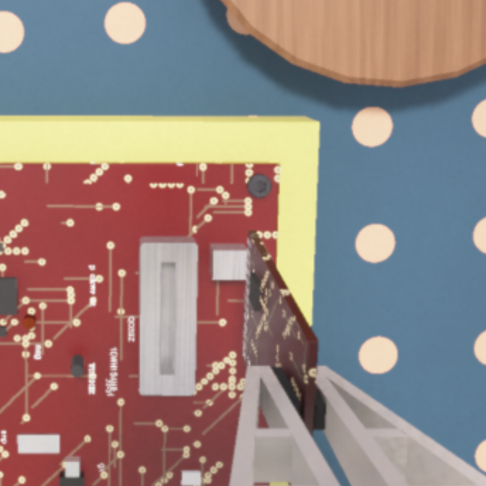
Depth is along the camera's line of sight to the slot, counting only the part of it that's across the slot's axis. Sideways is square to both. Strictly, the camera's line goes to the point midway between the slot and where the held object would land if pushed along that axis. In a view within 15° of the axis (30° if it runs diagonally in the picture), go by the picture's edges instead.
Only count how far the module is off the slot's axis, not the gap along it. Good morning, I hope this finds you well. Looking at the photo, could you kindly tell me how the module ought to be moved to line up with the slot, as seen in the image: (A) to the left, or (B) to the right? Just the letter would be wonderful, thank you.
A
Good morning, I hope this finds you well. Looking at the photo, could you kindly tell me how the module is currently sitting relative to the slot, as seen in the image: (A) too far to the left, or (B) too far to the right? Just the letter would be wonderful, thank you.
B
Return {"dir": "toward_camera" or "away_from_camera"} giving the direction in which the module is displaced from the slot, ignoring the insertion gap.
{"dir": "toward_camera"}
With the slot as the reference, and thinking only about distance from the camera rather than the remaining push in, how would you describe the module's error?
Closer to the camera than the target
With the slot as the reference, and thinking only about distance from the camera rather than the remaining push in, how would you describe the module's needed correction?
Further from the camera
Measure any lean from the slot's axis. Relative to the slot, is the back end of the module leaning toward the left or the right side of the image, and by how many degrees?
Toward the left side, 2 degrees
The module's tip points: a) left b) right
b
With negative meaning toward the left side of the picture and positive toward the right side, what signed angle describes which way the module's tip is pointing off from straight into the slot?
+2°
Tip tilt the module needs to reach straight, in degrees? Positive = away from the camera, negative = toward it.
+4°
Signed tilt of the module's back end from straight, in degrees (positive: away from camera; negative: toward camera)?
+4°
